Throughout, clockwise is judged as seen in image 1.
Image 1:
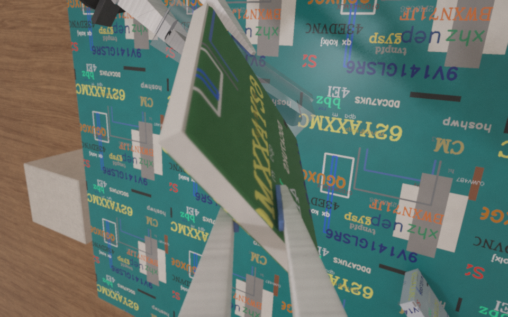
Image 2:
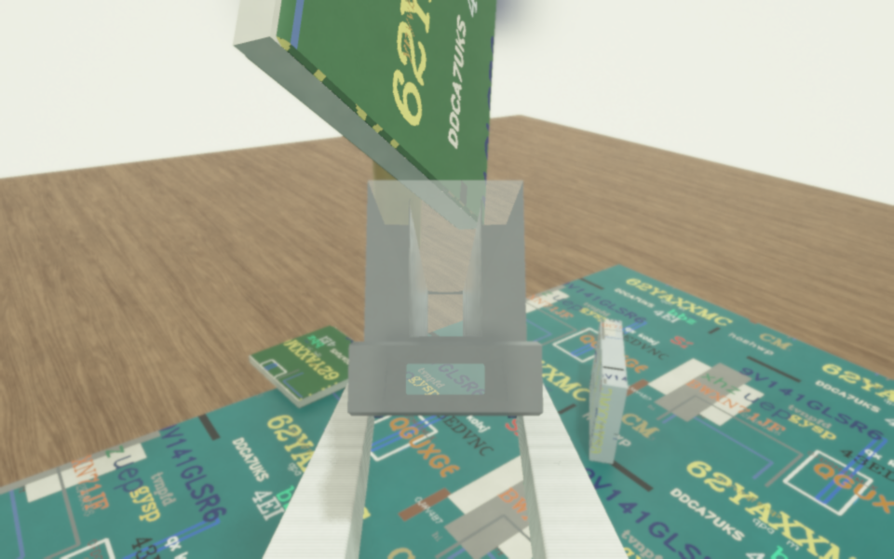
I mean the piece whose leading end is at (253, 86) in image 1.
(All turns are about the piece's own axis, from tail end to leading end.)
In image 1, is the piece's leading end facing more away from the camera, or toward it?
away
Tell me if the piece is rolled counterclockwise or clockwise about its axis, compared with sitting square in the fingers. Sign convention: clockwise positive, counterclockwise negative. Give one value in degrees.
-28
